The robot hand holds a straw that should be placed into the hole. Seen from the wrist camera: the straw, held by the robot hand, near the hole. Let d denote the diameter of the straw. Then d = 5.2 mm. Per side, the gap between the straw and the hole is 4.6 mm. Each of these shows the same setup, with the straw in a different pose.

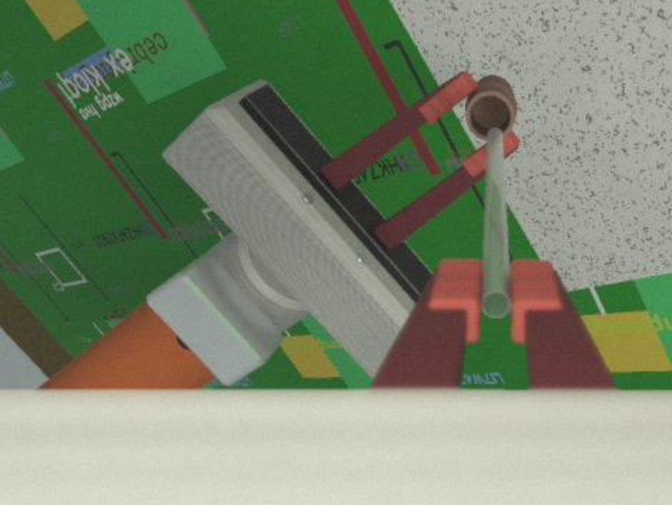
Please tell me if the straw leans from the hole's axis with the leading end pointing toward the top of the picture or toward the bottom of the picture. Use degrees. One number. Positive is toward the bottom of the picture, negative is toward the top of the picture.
-5.8
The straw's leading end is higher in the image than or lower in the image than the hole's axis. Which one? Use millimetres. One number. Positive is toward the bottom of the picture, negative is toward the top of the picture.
5
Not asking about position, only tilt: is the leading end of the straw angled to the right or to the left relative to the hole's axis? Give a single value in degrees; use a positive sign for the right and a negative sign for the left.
-0.2
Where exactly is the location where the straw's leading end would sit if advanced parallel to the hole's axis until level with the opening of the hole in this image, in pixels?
(495,131)

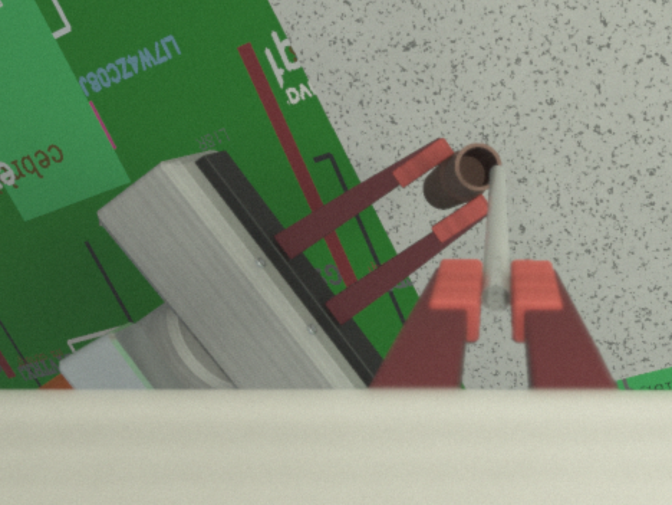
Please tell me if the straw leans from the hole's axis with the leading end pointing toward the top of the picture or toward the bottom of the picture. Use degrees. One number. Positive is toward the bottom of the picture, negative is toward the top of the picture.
-14.3
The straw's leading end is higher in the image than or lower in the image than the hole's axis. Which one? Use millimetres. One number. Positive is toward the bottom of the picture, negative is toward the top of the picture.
3
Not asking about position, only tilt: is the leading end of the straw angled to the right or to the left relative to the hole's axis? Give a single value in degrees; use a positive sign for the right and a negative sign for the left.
10.3
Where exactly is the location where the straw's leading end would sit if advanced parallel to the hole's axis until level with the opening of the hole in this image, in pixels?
(490,176)

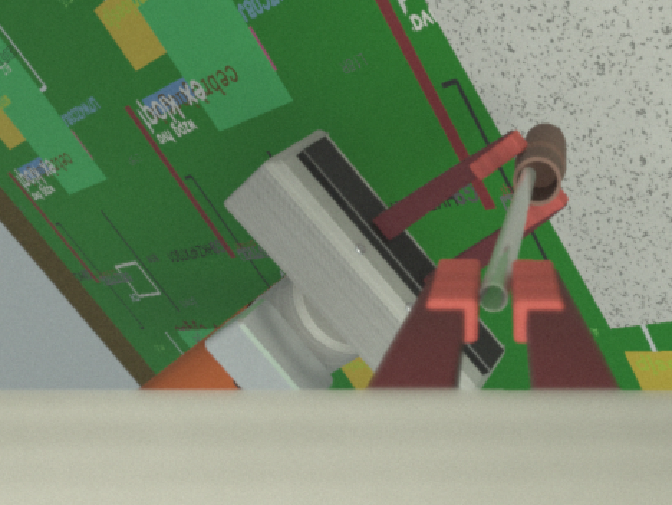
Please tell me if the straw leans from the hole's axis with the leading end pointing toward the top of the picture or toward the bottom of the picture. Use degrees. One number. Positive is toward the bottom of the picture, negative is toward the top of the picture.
0.0
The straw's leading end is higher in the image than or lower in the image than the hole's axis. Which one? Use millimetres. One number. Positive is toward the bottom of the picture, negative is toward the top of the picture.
-3
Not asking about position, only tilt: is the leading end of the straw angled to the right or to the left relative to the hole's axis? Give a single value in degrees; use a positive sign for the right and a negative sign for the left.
-0.1
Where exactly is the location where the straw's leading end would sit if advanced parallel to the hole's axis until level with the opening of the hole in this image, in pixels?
(528,173)

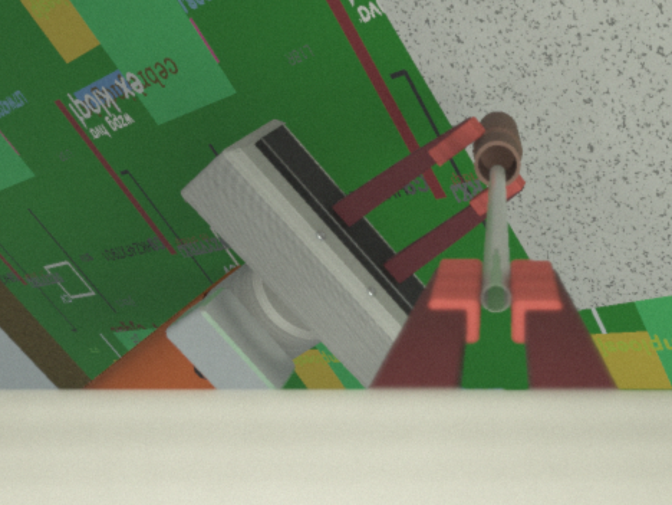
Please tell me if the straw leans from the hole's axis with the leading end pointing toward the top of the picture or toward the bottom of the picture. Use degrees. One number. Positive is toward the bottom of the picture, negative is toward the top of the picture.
0.0
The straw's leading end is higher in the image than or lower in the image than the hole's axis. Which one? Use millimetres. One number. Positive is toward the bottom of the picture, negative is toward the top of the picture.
0
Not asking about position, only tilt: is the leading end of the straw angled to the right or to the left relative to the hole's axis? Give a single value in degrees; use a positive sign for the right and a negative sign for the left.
0.0
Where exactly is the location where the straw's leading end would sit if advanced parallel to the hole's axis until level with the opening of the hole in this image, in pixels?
(497,164)

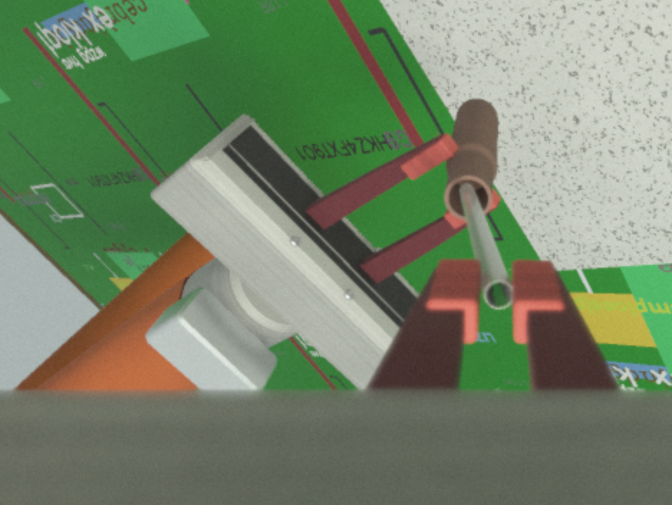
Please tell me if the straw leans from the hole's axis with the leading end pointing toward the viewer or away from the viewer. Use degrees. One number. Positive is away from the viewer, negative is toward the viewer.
12.5
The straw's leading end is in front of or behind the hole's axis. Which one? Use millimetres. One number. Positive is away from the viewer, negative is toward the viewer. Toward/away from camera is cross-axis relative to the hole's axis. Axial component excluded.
-6
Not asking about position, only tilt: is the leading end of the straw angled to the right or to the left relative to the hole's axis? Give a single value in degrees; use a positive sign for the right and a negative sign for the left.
-3.2
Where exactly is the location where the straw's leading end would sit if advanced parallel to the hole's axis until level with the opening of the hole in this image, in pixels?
(467,182)

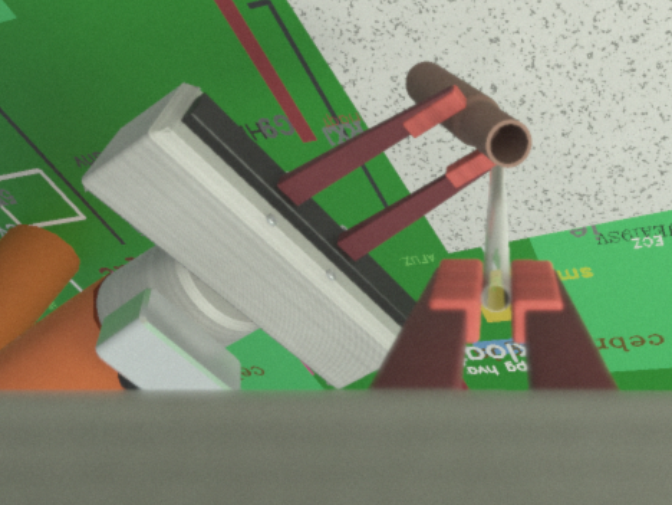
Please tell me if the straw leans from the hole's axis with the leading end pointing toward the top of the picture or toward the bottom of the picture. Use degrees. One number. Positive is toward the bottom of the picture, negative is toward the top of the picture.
8.8
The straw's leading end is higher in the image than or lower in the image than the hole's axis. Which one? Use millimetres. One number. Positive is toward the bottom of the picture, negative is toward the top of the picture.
7
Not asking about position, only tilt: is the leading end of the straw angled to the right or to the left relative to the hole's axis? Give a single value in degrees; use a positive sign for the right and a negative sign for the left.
18.9
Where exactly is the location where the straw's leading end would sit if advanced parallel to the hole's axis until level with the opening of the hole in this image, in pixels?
(489,166)

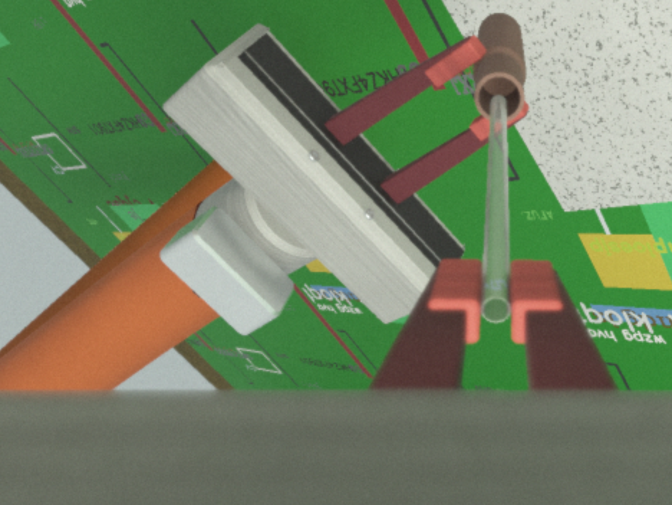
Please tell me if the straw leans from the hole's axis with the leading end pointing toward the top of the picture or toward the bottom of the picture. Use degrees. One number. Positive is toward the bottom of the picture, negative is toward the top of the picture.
0.3
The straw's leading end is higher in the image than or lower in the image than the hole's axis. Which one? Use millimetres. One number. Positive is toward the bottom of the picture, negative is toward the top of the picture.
-1
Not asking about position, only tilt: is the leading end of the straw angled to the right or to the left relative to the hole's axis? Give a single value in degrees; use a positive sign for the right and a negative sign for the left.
0.0
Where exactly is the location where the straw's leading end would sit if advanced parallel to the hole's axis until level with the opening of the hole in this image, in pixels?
(498,96)

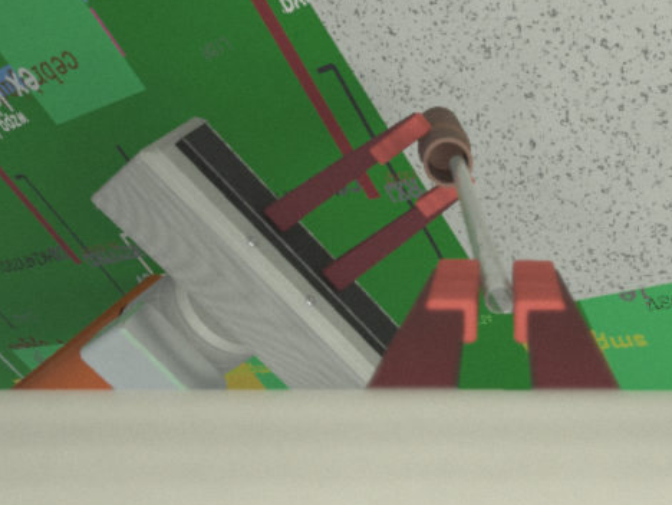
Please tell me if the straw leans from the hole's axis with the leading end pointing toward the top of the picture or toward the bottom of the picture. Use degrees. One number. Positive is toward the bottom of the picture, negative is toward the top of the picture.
-1.3
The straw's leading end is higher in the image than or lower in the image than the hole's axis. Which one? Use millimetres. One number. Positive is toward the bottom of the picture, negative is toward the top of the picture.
-1
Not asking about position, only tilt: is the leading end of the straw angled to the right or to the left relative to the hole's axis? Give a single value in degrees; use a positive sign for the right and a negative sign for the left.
-0.1
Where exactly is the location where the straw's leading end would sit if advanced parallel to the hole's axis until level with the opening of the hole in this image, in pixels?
(456,161)
